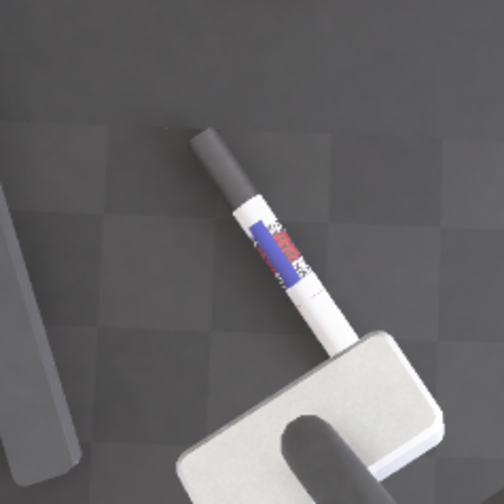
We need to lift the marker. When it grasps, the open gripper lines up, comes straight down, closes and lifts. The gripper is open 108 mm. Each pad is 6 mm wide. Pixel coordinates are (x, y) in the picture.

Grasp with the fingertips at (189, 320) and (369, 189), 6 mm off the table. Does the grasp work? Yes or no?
Yes
